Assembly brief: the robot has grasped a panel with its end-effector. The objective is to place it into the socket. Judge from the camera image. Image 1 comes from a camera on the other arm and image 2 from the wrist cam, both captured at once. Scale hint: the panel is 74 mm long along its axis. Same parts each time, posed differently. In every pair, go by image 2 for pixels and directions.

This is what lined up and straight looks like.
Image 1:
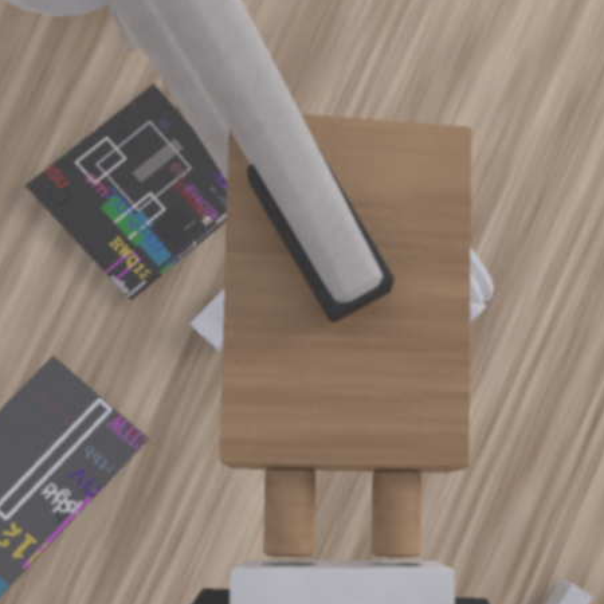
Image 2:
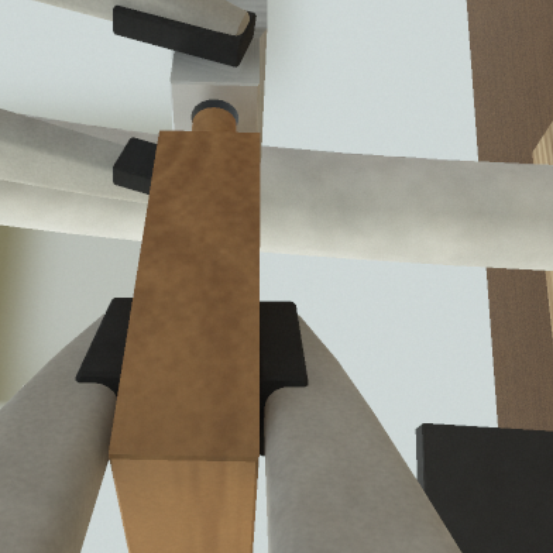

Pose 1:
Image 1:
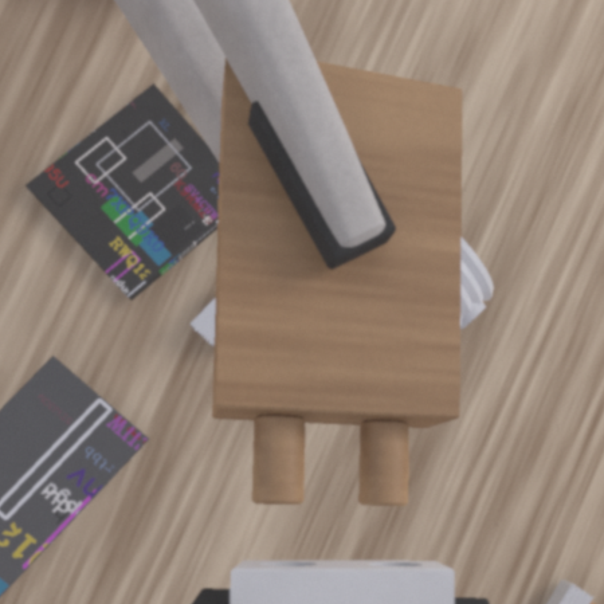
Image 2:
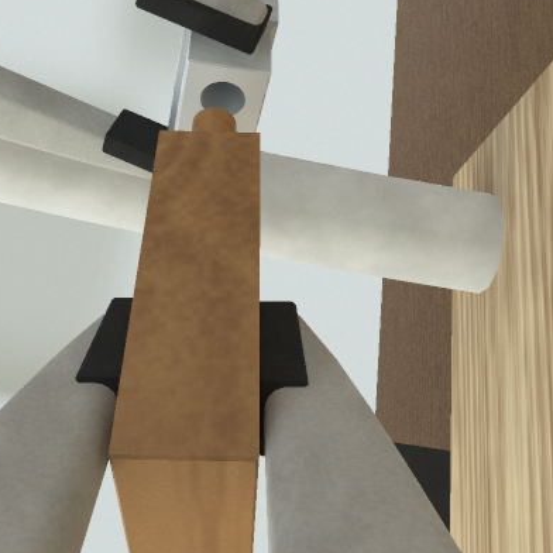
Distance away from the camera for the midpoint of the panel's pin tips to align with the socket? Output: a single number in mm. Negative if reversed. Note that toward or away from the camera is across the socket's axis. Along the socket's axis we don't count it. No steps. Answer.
2.1
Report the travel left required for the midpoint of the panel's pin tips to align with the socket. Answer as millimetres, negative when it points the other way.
0.2
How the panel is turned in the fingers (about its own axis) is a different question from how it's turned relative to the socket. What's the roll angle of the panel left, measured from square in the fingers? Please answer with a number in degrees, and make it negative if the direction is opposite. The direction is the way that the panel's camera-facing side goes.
0.0
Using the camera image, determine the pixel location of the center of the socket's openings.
(215, 132)
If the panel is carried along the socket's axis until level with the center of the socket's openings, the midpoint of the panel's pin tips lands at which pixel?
(217, 125)

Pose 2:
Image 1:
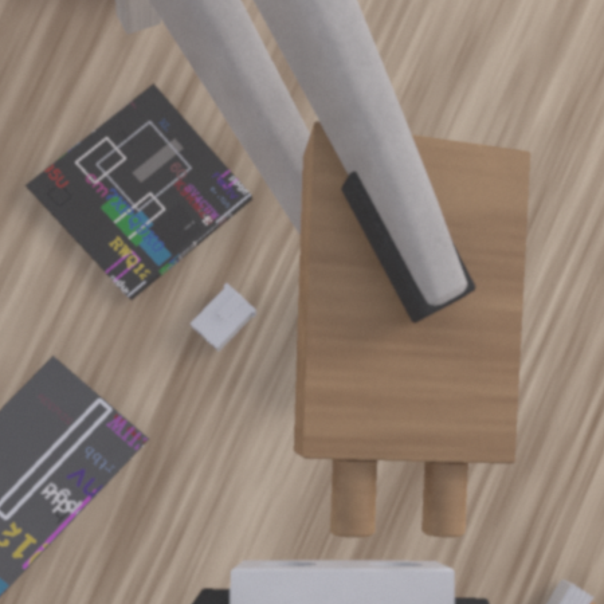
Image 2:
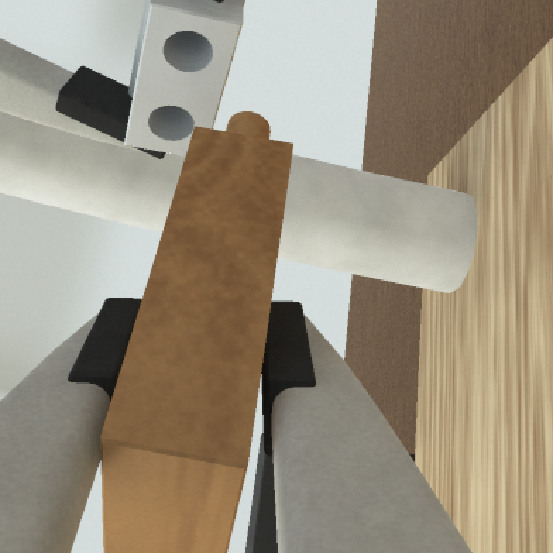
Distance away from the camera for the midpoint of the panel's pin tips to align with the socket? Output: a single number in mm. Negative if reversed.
-13.9
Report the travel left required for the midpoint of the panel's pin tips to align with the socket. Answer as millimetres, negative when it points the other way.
14.3
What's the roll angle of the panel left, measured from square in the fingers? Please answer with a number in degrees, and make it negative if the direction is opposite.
-5.2
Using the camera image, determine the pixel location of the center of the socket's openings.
(179, 89)
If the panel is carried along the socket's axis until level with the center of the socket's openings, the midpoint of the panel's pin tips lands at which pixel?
(244, 145)

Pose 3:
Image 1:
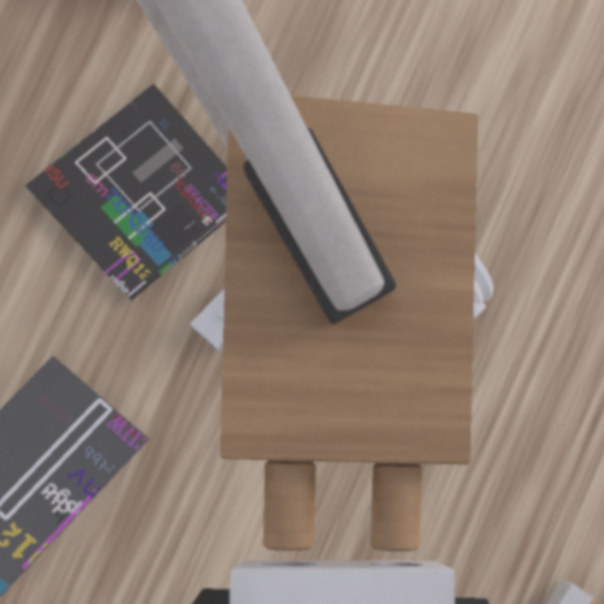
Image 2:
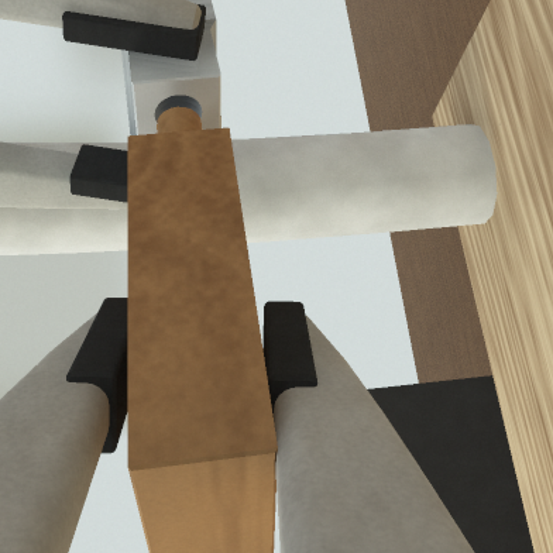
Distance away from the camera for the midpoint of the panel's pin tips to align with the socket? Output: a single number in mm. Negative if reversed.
0.1
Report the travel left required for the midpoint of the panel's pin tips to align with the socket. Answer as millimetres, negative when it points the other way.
0.1
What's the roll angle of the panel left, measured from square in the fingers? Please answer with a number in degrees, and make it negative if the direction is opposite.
1.7
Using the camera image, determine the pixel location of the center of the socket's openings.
(180, 147)
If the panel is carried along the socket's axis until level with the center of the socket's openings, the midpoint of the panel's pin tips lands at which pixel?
(180, 147)
